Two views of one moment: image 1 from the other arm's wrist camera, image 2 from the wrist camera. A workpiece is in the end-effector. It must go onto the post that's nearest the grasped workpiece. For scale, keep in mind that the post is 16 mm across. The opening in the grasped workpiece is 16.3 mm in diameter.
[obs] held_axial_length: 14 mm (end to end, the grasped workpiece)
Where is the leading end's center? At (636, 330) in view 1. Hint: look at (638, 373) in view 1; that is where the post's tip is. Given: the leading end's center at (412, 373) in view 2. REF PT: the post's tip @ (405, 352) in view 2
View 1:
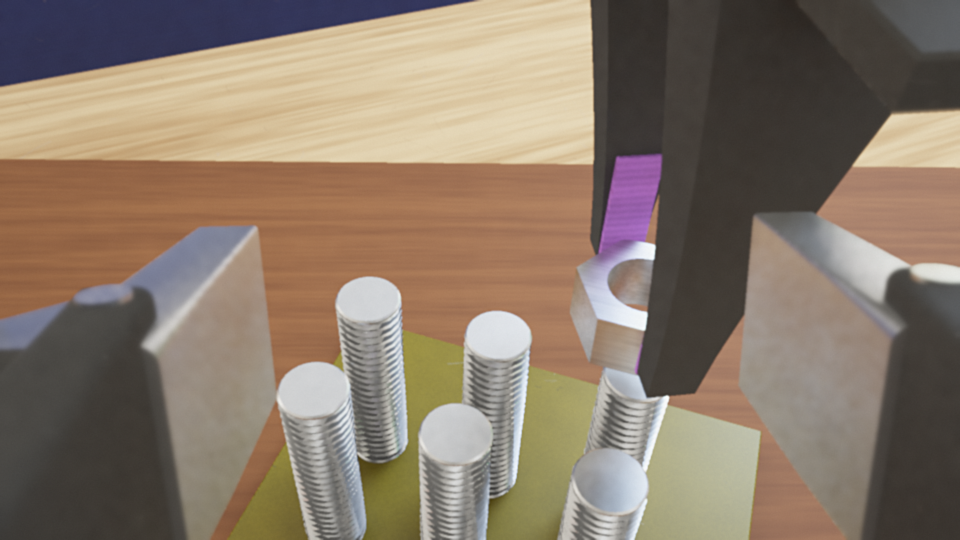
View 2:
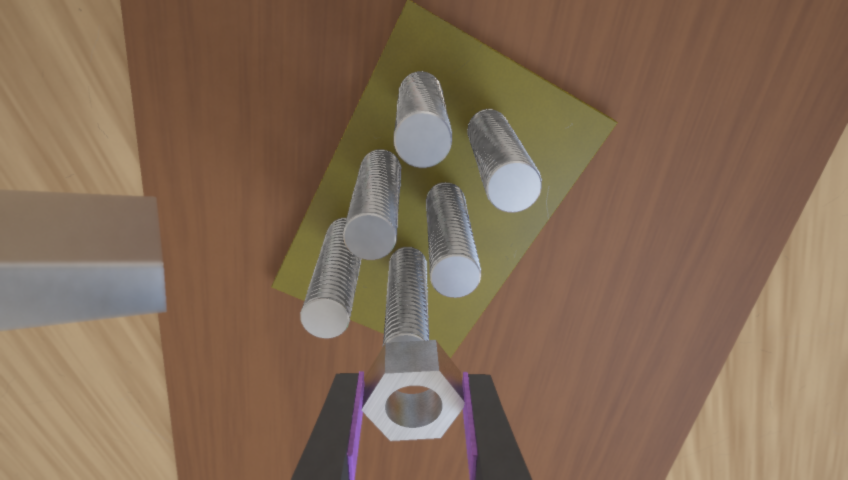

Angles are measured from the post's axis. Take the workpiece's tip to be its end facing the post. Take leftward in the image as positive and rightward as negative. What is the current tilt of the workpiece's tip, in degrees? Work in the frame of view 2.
2°
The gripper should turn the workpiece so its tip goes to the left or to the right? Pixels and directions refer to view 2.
So the tip goes to the right.
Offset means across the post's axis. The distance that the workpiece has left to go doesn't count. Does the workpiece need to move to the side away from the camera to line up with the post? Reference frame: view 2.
Yes
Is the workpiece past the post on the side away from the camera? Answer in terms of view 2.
No
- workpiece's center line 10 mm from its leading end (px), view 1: (644, 297)
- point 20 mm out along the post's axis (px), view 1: (654, 311)
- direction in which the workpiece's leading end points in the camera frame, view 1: [-0.03, 0.74, 0.68]
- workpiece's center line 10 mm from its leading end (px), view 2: (413, 397)
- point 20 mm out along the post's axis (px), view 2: (405, 397)
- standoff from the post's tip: 12.0 mm
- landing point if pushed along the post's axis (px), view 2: (412, 348)
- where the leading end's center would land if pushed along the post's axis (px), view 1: (627, 366)
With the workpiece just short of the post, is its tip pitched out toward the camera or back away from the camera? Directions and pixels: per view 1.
Out toward the camera
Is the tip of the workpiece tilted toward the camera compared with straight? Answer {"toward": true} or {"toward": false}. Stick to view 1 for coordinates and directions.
{"toward": true}
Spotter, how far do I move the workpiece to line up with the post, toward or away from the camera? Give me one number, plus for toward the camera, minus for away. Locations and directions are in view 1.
+1.1 mm
